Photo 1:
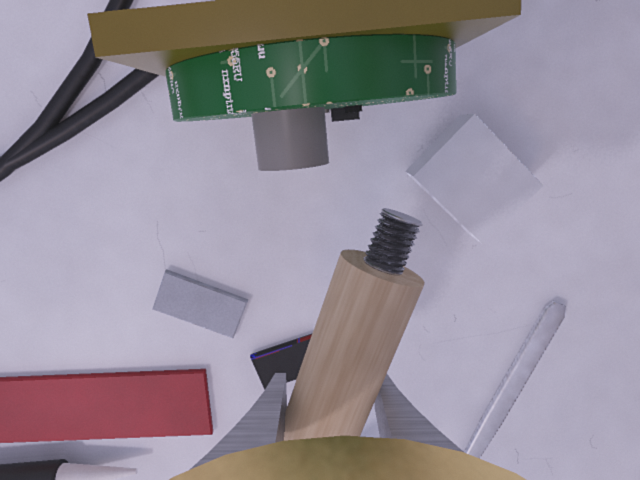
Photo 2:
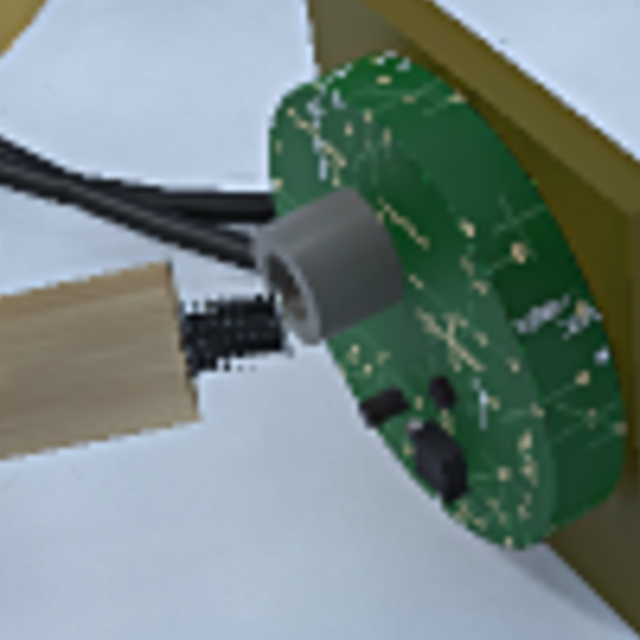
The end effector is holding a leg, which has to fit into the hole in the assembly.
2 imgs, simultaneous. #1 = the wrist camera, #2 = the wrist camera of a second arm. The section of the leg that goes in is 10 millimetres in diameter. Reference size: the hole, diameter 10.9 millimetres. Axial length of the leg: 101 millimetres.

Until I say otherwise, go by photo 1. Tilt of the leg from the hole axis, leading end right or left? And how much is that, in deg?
Right, 24°
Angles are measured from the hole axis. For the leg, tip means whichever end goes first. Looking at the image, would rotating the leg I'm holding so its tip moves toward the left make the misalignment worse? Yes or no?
No
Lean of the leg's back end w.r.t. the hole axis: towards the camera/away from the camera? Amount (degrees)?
Towards, 1°
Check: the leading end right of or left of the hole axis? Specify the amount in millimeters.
Right, 25 mm
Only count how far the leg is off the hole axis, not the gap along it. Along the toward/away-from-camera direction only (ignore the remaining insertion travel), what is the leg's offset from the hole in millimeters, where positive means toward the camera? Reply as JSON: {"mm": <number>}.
{"mm": 17}
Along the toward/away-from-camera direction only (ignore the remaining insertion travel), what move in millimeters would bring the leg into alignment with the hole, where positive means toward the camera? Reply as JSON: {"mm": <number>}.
{"mm": -17}
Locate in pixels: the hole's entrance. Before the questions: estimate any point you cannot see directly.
[293, 166]
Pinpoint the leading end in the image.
[402, 215]
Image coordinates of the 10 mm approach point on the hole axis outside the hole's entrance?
[297, 204]
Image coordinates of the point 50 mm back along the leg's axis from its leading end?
[330, 402]
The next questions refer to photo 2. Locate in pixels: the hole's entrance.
[286, 288]
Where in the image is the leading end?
[285, 320]
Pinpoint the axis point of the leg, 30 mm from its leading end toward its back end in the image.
[48, 368]
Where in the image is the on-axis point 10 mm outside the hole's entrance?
[224, 320]
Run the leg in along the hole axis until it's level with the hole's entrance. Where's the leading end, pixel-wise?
[362, 279]
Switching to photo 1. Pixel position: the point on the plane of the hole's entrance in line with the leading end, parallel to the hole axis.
[399, 163]
